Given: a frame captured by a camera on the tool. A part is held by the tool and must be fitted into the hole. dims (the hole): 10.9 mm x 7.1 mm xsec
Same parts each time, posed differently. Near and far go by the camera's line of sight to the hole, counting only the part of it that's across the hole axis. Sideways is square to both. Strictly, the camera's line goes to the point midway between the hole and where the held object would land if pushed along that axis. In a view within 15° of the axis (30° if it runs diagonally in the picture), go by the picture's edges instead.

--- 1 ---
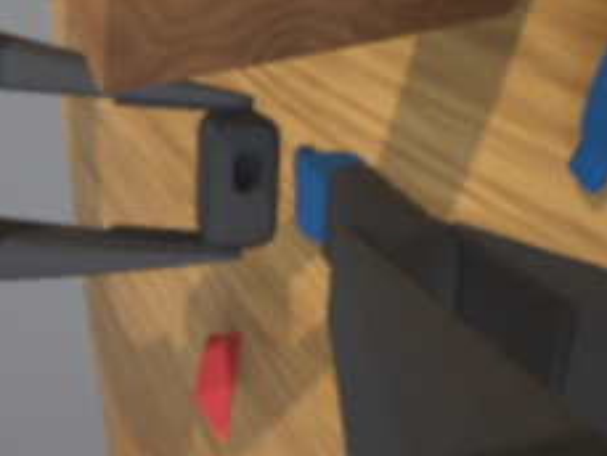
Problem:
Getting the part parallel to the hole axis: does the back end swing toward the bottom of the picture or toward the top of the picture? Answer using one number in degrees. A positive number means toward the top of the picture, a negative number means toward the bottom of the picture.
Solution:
0
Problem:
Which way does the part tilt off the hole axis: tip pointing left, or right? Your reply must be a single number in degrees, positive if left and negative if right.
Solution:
-3
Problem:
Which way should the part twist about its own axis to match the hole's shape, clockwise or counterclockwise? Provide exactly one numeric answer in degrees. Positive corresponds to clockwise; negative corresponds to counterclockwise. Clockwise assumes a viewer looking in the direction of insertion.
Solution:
0
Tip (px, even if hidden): x=305, y=164
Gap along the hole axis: 12 mm

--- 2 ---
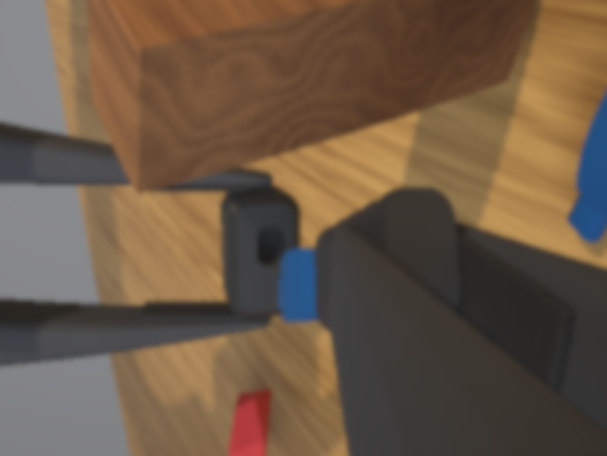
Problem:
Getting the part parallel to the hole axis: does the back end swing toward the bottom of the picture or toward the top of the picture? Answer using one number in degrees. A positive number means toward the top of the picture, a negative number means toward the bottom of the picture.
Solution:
-19
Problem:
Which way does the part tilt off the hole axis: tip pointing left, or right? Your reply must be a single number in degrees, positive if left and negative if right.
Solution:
0
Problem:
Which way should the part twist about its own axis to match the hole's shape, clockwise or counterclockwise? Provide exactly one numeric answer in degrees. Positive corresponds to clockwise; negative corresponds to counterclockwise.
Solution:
-4
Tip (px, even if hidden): x=290, y=292
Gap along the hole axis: 25 mm

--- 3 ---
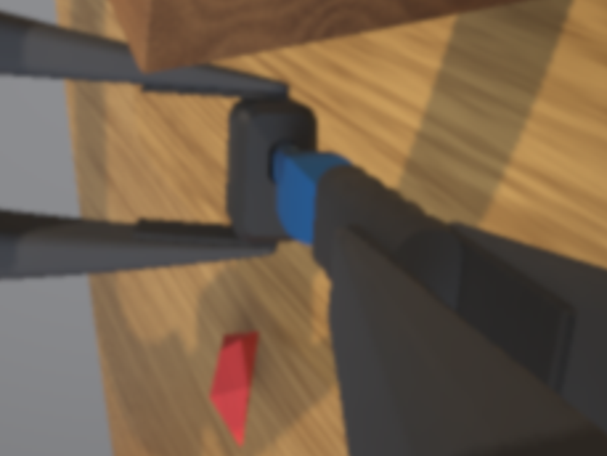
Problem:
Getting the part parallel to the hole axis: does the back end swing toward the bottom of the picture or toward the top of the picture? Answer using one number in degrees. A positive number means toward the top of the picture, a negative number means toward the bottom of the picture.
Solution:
0
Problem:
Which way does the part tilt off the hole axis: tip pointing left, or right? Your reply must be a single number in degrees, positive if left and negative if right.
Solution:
0
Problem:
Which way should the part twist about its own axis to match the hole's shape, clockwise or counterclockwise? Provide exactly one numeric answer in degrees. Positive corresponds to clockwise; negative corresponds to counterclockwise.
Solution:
0
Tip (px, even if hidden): x=286, y=164
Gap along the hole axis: 3 mm

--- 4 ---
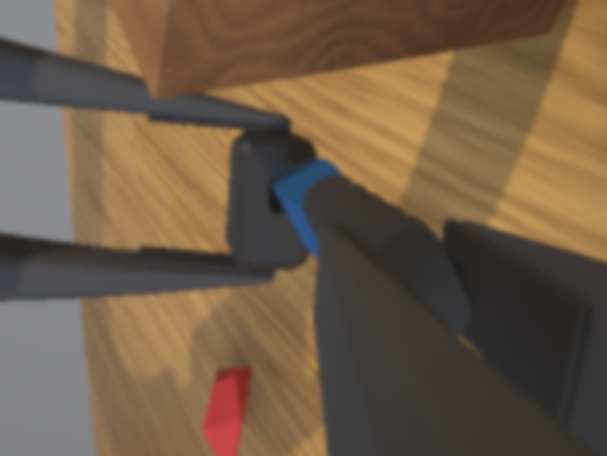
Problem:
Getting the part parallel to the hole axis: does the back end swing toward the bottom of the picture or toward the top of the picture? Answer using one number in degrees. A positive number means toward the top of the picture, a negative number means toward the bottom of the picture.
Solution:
0
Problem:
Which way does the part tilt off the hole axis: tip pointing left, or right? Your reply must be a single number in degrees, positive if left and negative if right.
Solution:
-1
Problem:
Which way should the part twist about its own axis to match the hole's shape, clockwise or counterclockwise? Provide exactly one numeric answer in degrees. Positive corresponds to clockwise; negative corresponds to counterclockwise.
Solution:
31
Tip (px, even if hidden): x=290, y=181
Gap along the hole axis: 8 mm

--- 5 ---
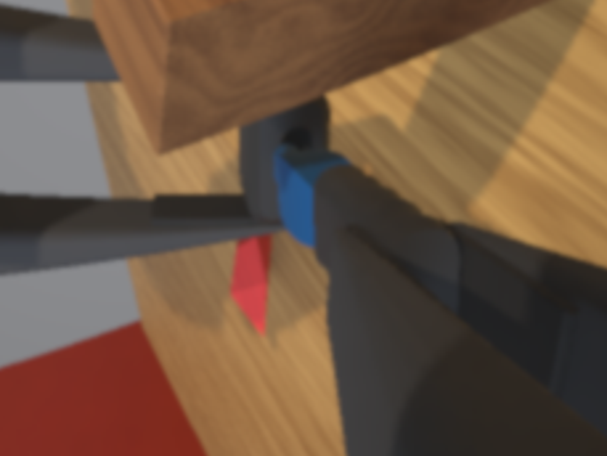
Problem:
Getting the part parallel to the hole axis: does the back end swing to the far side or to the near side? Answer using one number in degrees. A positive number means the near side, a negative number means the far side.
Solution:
-12
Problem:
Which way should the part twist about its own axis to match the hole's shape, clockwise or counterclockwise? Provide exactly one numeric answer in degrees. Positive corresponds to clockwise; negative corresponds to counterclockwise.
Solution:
0
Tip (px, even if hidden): x=286, y=164
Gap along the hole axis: 2 mm
